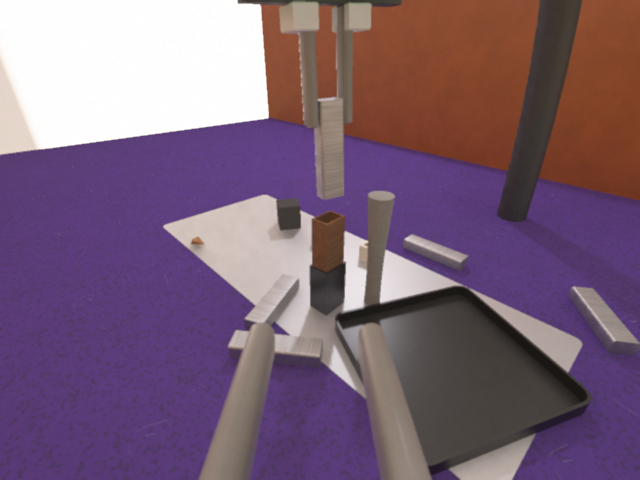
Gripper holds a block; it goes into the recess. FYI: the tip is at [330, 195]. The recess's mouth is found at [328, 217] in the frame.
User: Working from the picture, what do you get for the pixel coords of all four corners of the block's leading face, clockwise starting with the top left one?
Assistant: [316, 194], [337, 190], [345, 195], [323, 200]
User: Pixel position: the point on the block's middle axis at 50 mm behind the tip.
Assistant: [329, 142]
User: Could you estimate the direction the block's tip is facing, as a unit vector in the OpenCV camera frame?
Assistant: [0.04, 0.88, 0.47]
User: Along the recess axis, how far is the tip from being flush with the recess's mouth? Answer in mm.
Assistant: 23 mm
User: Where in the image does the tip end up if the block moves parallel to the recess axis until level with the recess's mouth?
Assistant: [330, 216]
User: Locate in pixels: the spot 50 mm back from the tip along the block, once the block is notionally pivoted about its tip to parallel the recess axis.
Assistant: [331, 142]
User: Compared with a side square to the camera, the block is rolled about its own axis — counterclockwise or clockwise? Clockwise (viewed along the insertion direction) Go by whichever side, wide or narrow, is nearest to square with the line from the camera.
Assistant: Counterclockwise
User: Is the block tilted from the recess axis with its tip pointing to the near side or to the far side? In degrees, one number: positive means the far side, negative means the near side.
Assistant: -1
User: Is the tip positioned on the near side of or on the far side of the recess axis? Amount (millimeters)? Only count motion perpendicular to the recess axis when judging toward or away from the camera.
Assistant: Unclear from this view: somewhere between 5 mm to the near side and 5 mm to the far side. I'd look again from closer, or from another side.
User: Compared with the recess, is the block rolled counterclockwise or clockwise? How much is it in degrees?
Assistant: Clockwise, 21 deg
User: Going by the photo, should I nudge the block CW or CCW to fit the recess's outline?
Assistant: Nudge it 21° CCW.
